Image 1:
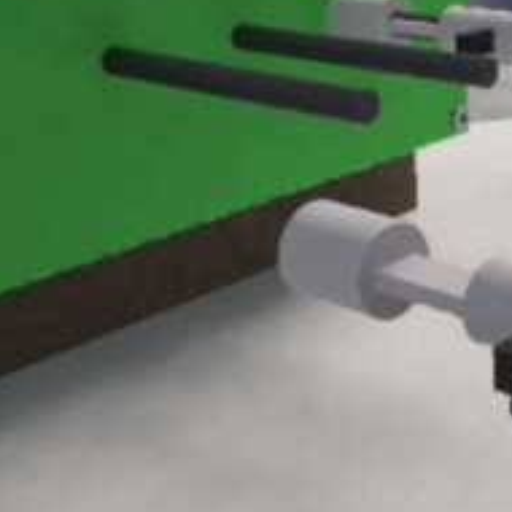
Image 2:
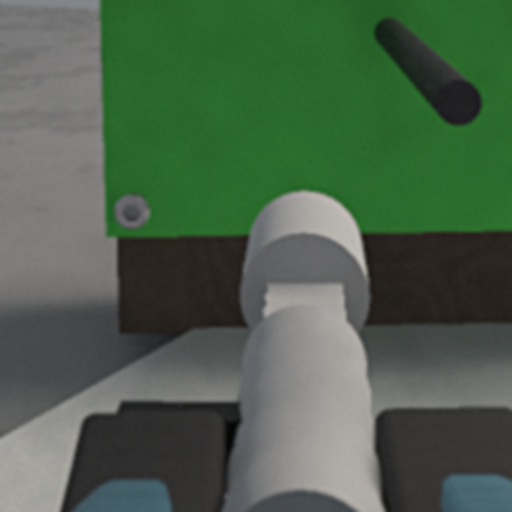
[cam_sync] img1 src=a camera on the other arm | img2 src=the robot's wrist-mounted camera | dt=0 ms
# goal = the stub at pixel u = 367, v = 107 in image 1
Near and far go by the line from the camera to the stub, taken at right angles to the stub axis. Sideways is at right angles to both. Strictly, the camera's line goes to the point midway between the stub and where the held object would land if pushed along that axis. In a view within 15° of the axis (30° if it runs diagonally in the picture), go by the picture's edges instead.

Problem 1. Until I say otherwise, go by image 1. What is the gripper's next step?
Tilt the grasped cover's rear end 3.1° away from the camera, pivoting on its leading end. Shift the grasped cover 22.1 mm up in the image and 12.3 mm away from the camera. Then guide it straight on.
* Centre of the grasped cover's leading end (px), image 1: (314, 246)
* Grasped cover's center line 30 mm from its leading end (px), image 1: (471, 294)
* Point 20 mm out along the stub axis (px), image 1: (466, 125)
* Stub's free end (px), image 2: (458, 103)
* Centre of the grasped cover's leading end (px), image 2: (305, 246)
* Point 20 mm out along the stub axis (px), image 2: (495, 140)
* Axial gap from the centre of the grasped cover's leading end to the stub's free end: 7.9 mm
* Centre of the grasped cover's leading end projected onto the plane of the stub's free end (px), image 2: (301, 225)
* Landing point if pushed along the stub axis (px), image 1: (276, 235)
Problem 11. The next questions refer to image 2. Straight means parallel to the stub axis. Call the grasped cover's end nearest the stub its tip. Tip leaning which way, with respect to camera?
Away from the camera.
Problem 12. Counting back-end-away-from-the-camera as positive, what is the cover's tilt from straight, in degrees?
-2.2 degrees
